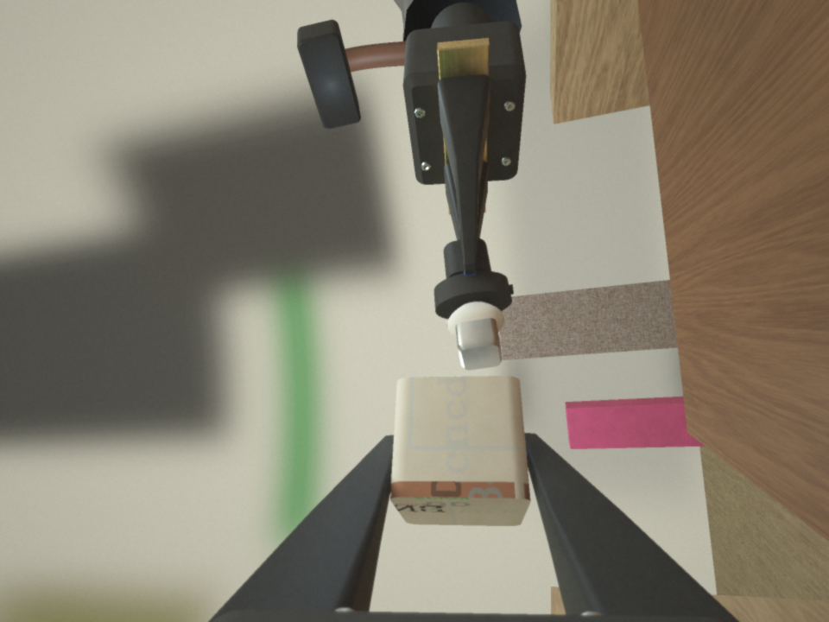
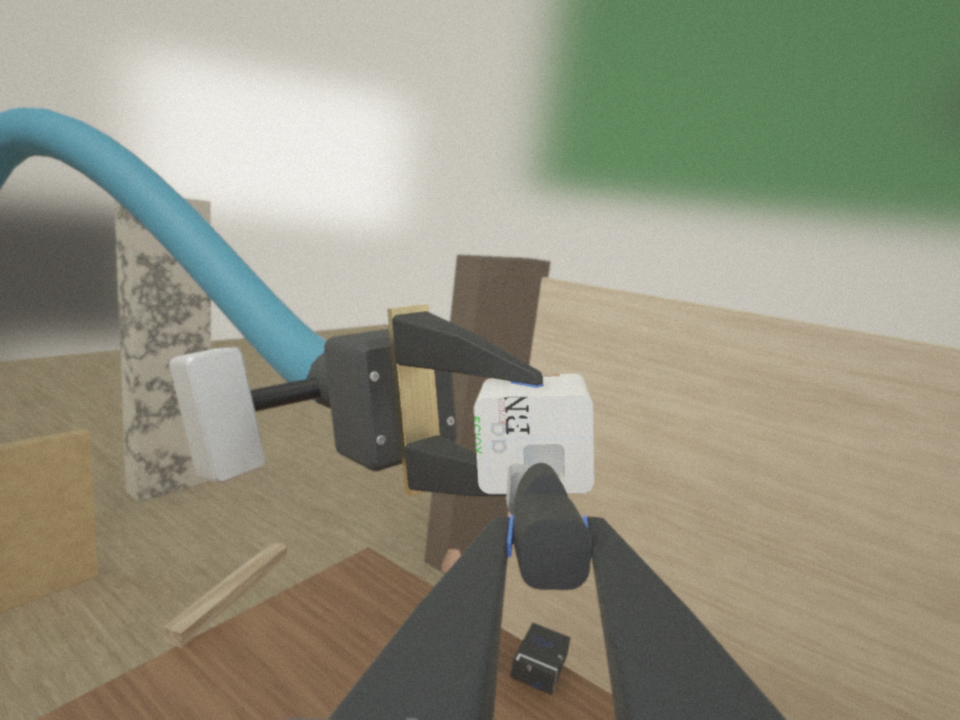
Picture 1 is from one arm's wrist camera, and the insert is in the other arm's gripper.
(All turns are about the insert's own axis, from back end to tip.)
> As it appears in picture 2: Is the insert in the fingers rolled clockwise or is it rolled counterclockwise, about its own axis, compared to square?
Clockwise
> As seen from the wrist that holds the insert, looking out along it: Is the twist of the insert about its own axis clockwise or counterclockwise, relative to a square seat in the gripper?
Clockwise
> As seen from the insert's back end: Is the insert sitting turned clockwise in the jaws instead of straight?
Yes
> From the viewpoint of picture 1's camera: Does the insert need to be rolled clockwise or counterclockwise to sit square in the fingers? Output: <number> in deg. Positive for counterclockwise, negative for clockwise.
-5
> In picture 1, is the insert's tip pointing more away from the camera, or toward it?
Toward
